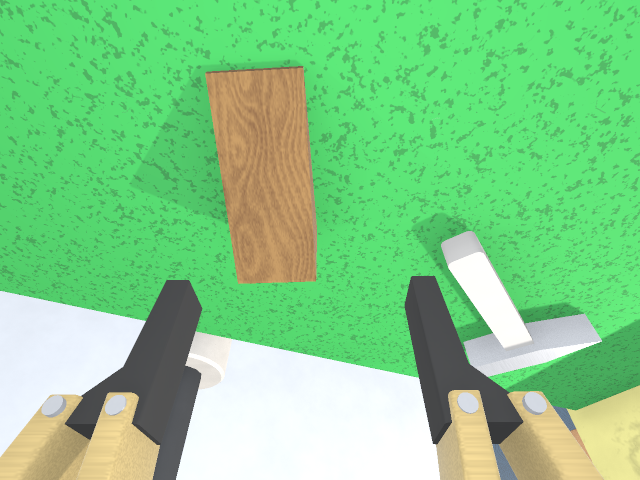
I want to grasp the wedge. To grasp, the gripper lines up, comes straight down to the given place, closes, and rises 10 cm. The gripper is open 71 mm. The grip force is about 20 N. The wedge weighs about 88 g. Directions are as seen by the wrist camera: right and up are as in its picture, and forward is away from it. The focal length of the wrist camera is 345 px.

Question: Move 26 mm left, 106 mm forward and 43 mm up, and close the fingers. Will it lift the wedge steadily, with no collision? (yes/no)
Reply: yes

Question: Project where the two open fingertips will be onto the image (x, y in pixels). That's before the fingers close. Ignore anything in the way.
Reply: (215, 203) and (325, 200)

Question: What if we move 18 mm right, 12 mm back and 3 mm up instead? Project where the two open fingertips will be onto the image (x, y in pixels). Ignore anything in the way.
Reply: (242, 290) and (480, 286)

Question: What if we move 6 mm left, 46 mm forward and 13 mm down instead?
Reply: (218, 306) and (368, 304)

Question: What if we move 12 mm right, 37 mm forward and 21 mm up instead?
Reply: (254, 234) and (414, 231)

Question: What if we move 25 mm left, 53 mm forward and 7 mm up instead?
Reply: (184, 262) and (328, 260)

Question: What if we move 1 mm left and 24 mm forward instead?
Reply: (215, 285) and (390, 283)

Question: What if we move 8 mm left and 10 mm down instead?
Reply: (174, 324) and (384, 321)

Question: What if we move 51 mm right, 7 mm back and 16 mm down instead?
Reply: (349, 347) and (575, 344)
